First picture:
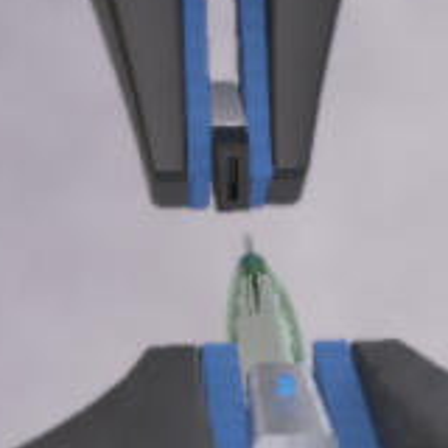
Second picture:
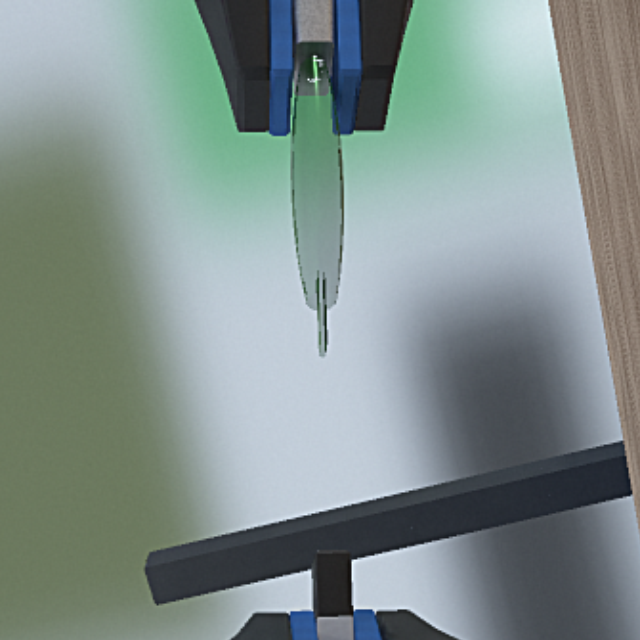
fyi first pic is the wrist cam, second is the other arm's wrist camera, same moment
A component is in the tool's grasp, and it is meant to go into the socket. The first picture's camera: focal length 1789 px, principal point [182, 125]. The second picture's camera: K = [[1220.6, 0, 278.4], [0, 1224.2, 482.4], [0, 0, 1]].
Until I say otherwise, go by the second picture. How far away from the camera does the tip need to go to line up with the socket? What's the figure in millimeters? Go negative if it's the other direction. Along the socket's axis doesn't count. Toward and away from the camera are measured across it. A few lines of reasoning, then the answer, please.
The second picture: tip at [323, 349], socket at [330, 557]
The first picture: tip at [247, 257], socket at [233, 178]
Let g be the gap along the axis, d the offset away from the second picture's camera, and s the offset to the right in the second picture
s ≈ 0.0 mm
In the second picture it looks 21.2 mm out along the axis: 0.97 g - 0.24 d = 21.2
In the first picture it looks 6.6 mm out along the axis: 0.3 g + 0.93 d - 0.22 s = 6.6
Solving: g = 21.9 mm, d = 0.0 mm
Answer: 0.0
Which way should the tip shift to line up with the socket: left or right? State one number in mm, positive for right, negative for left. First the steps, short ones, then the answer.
Tip at [323, 349], socket at [330, 557]
Gap along the axis ≈ 21.8 mm
Pushed straight in, it lands at [330, 557]
Its miss has a component of 0.0 px left
Scale that way ≈ 10.32 px/mm
Offset = 0.0 / 10.32 = 0.0 mm
Answer: 0.0
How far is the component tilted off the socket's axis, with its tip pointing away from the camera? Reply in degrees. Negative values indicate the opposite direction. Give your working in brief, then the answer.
Tip at [323, 349]
30 mm back along its center line: [314, 96]
If it were straight, that would be at [314, 96]
The difference has a component of 0.0 px toward the camera
At about 5.46 px/mm, that's 0.0 / 5.46 = 0.0 mm
Its rear end leans asin(0.0 / 30) = 0° that way
Answer: 0
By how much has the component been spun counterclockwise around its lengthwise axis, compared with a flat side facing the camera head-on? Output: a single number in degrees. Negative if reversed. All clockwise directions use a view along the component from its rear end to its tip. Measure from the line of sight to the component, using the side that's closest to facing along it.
4
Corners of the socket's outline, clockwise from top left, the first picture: [227, 156], [238, 156], [238, 200], [228, 200]
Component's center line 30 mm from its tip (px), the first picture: [274, 410]
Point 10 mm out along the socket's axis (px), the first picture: [239, 212]
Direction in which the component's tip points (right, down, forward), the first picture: [-0.03, -0.27, 0.96]
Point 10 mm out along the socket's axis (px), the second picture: [327, 459]
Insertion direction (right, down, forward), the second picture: [0.02, 0.95, -0.30]
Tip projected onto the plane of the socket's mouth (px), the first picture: [233, 178]
